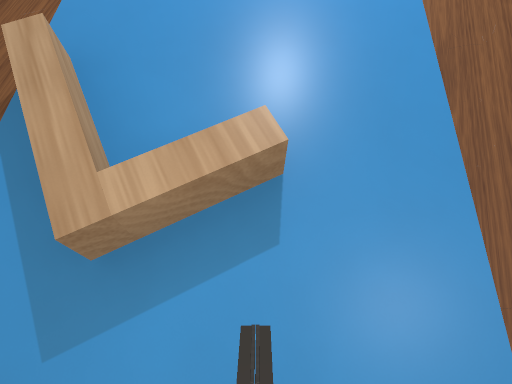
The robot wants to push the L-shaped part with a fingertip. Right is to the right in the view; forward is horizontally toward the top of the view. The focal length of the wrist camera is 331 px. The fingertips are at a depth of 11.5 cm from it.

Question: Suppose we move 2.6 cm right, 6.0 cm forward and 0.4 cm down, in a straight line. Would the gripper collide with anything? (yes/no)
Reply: no

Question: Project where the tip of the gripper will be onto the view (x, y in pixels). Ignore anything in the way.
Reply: [315, 196]

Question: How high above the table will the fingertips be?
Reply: 1.9 cm

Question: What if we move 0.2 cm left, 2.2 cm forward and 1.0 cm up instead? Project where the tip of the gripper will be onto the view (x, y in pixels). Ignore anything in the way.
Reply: [249, 276]
